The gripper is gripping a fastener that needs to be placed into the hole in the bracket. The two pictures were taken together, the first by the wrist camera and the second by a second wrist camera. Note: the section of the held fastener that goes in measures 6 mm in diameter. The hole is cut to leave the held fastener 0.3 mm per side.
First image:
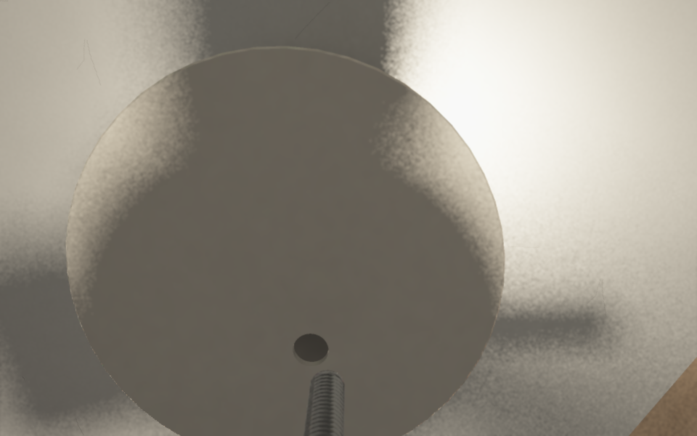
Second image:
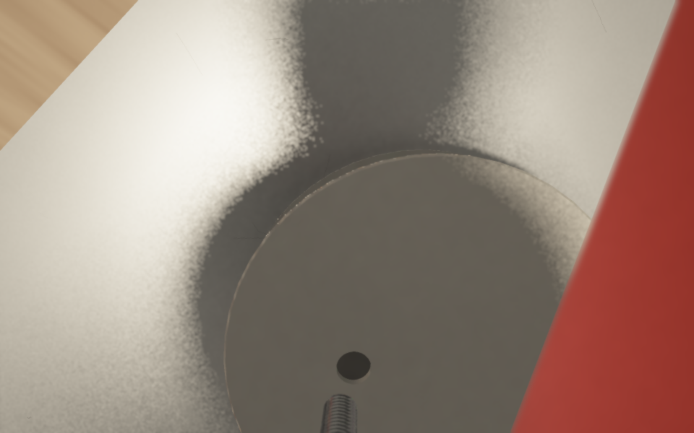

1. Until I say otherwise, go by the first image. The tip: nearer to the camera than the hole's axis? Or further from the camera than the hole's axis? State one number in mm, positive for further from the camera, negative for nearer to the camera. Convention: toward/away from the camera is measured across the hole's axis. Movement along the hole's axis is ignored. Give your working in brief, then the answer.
The first image: tip at [327, 384], hole at [310, 350]
The second image: tip at [340, 408], hole at [353, 367]
Let g be the gap along the axis, d the offset away from the first image's camera, and s the offset to the right in the first image
s ≈ 3.8 mm
In the first image it looks 5.1 mm out along the axis: 0.47 g + 0.88 d - 0.04 s = 5.1
In the second image it looks 6.5 mm out along the axis: 0.46 g - 0.39 d + 0.8 s = 6.5
Solving: g = 8.7 mm, d = 1.3 mm
Final answer: 1.3
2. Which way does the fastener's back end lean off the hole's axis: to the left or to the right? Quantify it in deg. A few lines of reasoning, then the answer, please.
Tip at [327, 384]
10 mm back along its center line: [324, 424]
If it were straight, that would be at [324, 421]
The difference has a component of 1.0 px to the right
At about 6.66 px/mm, that's 1.0 / 6.66 = 0.2 mm
Its back end leans asin(0.2 / 10) = 1° that way, so its tip points to the left
Final answer: Right, 1°
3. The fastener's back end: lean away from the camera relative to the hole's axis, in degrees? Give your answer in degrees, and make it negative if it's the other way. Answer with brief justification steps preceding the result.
If it were straight, the fastener would be seen about 32° from end-on
It's seen about 35° from end-on
Its back end leans 35 - 32 = 3° further from the camera, so its tip points nearer to the camera
Final answer: 3
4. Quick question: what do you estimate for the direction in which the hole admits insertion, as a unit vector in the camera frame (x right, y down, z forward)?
[0.01, -0.23, 0.97]
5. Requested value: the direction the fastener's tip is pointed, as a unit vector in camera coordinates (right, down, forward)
[0.00, -0.28, 0.96]
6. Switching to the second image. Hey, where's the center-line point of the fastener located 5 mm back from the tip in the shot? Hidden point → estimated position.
[339, 425]
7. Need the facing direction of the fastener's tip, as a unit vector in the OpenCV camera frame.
[0.03, -0.17, 0.98]
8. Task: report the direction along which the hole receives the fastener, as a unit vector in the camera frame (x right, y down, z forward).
[-0.02, -0.18, 0.98]
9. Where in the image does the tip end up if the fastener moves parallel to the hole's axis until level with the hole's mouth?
[340, 382]
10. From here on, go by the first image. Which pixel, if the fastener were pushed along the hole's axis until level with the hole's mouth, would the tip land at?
[329, 358]
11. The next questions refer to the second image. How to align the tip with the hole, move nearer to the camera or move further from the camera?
Nearer
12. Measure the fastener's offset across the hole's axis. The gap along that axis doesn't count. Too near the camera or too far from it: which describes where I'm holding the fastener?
Too far from it.
